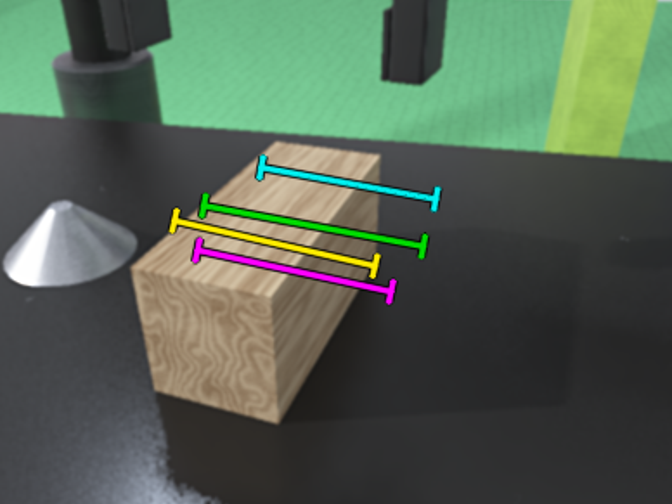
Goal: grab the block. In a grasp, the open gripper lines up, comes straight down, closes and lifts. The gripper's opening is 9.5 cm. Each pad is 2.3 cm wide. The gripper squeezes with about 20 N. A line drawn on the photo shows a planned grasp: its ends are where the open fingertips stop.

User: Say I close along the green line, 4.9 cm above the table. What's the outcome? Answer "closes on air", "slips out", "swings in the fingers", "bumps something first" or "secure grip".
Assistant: secure grip
